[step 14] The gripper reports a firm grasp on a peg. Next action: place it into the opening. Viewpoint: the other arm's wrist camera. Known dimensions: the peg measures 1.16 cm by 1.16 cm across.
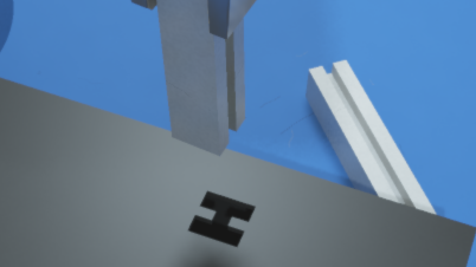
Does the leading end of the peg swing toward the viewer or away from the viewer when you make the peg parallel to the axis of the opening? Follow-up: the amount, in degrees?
0 degrees
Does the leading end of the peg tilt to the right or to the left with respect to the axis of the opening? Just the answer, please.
Right
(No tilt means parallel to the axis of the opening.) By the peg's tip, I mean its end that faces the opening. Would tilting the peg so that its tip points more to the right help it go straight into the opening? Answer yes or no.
no
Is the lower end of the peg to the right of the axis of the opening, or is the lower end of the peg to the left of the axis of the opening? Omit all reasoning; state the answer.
Left
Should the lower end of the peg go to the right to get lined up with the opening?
Yes
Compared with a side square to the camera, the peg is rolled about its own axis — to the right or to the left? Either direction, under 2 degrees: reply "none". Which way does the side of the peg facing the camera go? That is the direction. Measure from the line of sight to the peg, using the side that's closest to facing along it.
Left
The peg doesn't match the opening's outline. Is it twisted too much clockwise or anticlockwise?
clockwise
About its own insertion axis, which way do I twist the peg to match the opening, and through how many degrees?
Counterclockwise, through 7 degrees.
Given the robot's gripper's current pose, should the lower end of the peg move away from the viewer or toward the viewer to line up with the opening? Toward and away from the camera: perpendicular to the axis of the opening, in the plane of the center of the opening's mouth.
Toward
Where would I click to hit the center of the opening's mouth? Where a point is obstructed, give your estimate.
(221, 218)
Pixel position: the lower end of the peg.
(208, 128)
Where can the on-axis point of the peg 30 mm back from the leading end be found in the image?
(202, 27)
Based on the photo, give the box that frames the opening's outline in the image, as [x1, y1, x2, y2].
[189, 190, 253, 247]
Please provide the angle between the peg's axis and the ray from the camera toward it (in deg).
40 degrees
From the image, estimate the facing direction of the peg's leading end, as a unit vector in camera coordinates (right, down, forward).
[0.03, 0.60, 0.80]
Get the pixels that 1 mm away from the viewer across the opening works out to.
3.5
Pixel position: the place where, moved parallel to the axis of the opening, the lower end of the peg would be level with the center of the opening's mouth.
(208, 198)
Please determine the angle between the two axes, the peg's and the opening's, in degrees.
3 degrees
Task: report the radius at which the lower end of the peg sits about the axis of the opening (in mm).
6.5 mm
